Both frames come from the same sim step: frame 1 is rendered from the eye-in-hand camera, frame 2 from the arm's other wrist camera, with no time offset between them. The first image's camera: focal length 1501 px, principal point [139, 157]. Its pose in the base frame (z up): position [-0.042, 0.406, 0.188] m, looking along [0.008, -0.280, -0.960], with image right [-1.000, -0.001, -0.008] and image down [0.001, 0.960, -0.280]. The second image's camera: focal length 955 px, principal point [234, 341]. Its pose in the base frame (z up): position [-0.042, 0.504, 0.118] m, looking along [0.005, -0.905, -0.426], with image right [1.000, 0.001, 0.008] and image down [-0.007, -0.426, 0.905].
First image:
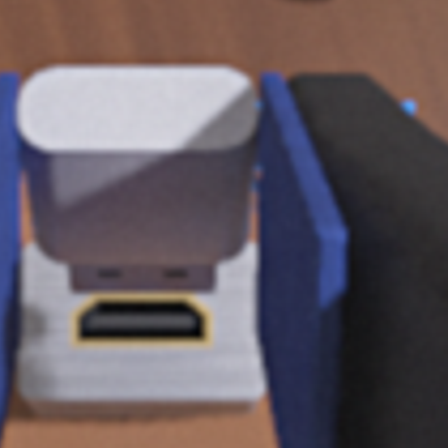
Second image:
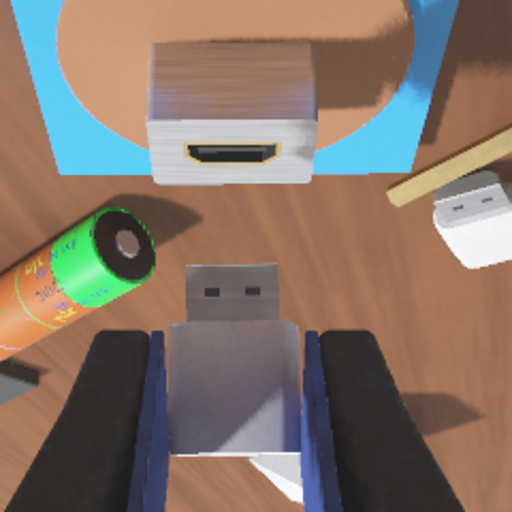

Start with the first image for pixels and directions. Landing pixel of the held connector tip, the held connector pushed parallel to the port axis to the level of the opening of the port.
[144, 313]
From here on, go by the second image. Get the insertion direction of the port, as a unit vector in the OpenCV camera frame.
[-0.01, -0.90, 0.43]
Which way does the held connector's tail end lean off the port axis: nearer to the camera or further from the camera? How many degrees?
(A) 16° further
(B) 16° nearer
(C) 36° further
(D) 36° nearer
A
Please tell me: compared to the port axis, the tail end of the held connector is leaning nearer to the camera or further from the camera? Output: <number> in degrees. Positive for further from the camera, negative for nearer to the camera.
16
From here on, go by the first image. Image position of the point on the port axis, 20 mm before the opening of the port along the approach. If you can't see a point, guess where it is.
[140, 283]
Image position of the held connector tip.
[143, 274]
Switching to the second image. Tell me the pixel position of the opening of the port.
[232, 153]
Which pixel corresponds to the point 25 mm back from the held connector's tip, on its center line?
[234, 430]
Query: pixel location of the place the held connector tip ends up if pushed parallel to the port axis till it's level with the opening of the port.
[231, 156]
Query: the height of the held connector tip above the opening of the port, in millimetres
20.8 mm
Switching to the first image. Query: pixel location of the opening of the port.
[142, 319]
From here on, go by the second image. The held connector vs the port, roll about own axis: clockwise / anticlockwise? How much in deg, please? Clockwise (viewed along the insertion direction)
0°
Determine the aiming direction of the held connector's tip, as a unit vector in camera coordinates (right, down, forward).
[-0.02, -0.99, 0.16]
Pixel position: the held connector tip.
[232, 267]
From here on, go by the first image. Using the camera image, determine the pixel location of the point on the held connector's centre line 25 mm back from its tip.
[138, 131]
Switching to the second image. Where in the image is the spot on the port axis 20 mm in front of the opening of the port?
[233, 260]
